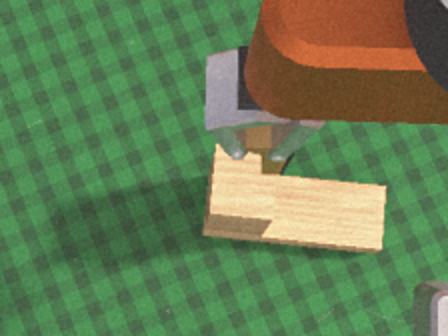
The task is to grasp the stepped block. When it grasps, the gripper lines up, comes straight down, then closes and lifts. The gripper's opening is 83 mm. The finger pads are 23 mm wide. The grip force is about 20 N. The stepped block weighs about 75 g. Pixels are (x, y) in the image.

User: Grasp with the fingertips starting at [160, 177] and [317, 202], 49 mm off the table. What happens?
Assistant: It's held firmly, and lifts cleanly.
